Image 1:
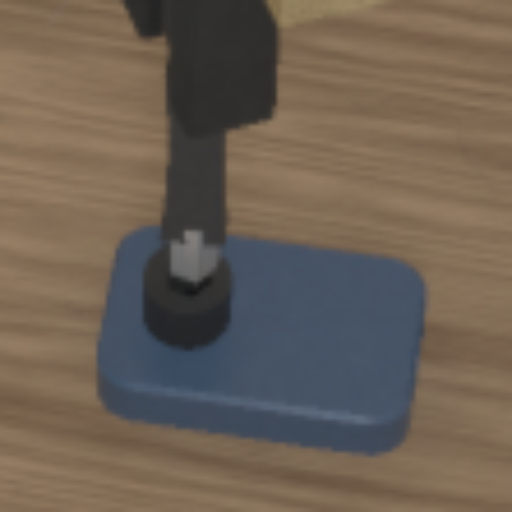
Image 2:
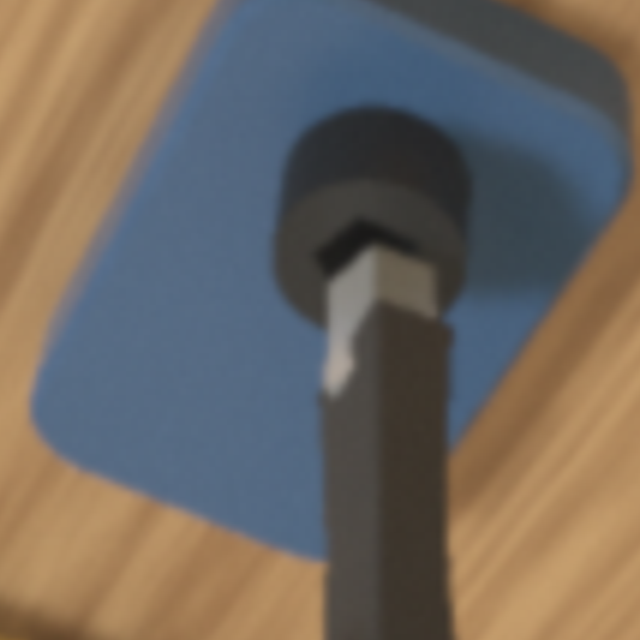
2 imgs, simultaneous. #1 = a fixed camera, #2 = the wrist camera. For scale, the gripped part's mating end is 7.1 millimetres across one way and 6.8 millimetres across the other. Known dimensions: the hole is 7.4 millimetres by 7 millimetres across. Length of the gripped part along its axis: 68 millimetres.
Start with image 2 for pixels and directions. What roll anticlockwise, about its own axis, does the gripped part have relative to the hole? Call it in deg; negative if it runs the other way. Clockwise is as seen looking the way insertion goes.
2
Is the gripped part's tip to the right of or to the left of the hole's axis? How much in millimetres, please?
1 mm right
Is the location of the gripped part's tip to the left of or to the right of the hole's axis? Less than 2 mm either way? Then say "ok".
ok
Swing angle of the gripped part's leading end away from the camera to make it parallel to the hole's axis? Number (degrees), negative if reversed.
1
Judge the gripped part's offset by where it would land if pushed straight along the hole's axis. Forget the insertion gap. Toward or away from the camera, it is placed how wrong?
Too far away from the camera
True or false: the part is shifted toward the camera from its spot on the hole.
False
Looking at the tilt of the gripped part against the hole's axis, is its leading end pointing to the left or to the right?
Left
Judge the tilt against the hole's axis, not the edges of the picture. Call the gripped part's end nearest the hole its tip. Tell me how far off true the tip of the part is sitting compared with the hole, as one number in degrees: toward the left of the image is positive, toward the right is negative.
3°
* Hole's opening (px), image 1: (187, 277)
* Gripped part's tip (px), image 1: (192, 264)
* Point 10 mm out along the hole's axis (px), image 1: (188, 236)
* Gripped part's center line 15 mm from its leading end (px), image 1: (195, 197)
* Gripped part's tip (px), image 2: (384, 287)
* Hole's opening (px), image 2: (369, 263)
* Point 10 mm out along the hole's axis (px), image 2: (359, 355)
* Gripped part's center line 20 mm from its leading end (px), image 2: (385, 489)
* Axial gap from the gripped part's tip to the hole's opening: 1 mm
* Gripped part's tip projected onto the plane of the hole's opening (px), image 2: (385, 277)
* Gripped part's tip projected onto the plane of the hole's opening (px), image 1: (192, 269)
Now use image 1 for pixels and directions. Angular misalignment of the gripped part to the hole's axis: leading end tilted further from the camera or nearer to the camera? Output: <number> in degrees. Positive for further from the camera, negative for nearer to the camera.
-4
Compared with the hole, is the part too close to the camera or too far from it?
Too far
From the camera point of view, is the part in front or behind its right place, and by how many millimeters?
Behind, 1 mm
